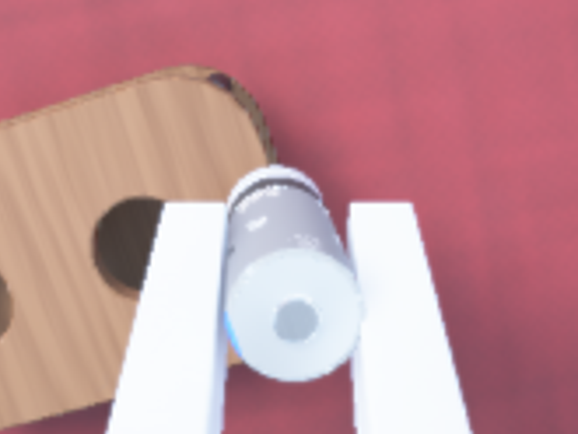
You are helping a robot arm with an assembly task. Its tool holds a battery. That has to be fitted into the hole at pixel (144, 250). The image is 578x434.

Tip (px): (275, 214)
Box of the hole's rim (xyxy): [91, 198, 198, 301]
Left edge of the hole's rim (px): (91, 249)
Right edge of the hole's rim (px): (198, 251)
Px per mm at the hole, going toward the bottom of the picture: 6.6
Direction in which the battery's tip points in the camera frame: [-0.05, -0.10, 0.99]
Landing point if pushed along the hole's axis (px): (275, 212)
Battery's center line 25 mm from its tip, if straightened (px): (273, 256)
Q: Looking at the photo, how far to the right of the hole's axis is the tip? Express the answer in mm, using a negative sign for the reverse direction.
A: 19.4
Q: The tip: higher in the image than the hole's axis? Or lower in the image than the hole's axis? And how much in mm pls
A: Higher, 5.9 mm
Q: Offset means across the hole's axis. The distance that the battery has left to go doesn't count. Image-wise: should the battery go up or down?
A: Down
